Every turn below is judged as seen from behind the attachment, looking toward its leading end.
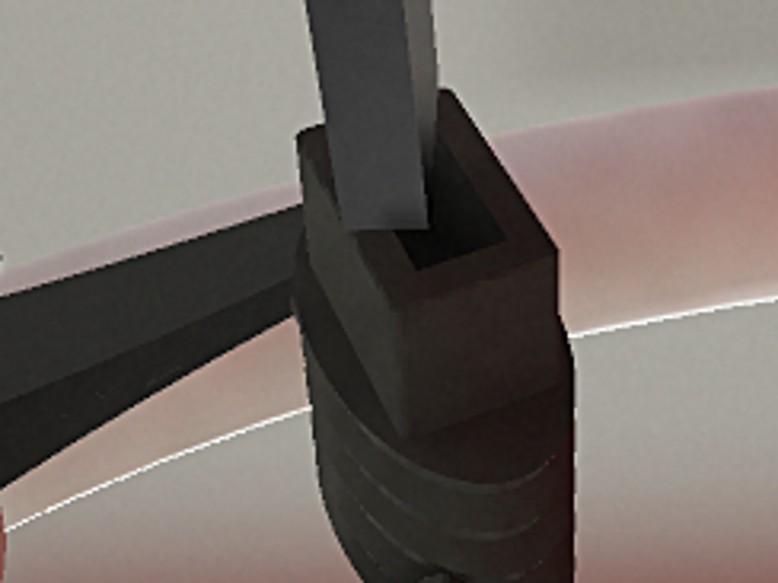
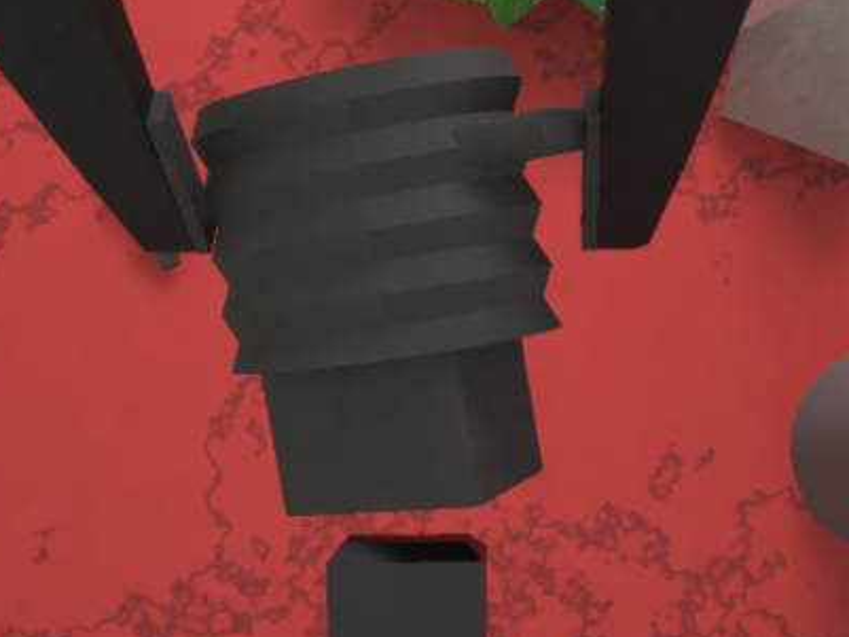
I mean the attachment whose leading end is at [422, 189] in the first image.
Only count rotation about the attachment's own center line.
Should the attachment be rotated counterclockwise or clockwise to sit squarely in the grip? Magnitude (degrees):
Counterclockwise, 26°
